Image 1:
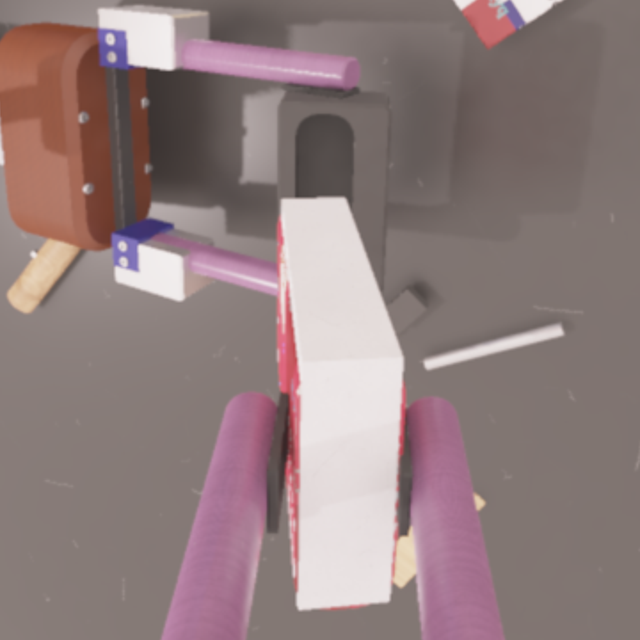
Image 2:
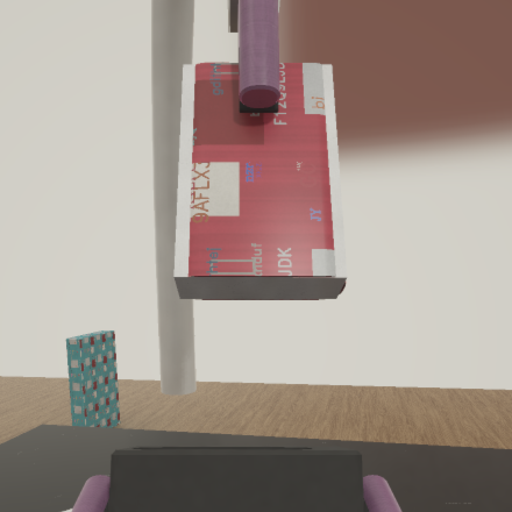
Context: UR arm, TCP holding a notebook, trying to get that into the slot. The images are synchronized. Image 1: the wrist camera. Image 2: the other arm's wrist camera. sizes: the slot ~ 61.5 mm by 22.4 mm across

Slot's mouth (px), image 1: (323, 191)
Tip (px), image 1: (311, 288)
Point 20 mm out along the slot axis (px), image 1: (321, 209)
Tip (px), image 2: (260, 288)
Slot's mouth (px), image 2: (222, 448)
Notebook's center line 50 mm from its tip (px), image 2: (259, 171)
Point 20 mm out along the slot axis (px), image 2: (223, 390)
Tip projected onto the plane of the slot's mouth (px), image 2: (262, 448)
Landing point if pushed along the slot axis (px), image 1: (320, 224)
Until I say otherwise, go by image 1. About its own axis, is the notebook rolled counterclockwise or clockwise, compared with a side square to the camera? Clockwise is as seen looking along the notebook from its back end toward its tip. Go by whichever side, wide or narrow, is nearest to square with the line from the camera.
Clockwise
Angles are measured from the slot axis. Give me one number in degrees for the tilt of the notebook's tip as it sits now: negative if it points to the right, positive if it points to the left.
+7.8°
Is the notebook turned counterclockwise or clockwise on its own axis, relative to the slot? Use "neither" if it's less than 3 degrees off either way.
neither
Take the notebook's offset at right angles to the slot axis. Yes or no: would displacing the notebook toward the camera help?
Yes
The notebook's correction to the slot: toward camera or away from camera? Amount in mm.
Toward camera, 13.6 mm.
